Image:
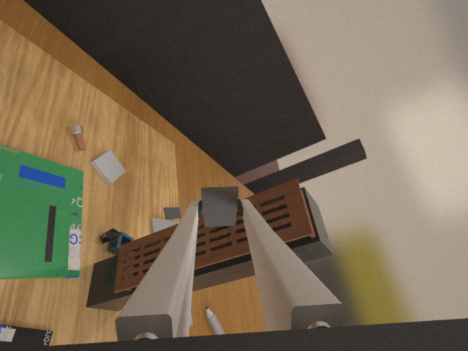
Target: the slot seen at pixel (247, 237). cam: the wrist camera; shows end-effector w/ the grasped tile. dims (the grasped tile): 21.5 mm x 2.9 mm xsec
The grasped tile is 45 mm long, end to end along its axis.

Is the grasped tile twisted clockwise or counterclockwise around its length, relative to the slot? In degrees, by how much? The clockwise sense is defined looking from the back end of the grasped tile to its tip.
2° clockwise
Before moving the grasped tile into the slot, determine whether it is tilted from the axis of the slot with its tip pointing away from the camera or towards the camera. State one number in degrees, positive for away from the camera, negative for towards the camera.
24
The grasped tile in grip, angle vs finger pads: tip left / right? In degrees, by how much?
0°
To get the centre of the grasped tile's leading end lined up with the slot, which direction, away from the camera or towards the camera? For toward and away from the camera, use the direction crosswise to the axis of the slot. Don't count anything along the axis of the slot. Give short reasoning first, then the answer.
Tip at (219, 224), slot at (247, 237)
Gap along the axis ≈ 43.3 mm
Pushed straight in, it lands at (248, 241)
Its miss has a component of 2.6 px towards the camera
Scale that way ≈ 1.05 px/mm
Offset = 2.6 / 1.05 = 2.5 mm
So: away
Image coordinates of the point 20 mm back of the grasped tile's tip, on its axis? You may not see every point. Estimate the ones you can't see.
(219, 210)
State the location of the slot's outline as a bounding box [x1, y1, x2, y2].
[235, 231, 260, 243]
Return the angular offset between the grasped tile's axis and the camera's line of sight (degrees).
27
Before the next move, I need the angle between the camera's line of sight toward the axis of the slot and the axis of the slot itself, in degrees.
33
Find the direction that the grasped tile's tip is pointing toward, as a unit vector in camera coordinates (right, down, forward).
[-0.03, 0.60, 0.80]
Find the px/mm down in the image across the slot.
1.2
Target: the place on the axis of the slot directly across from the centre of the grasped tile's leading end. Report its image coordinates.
(219, 219)
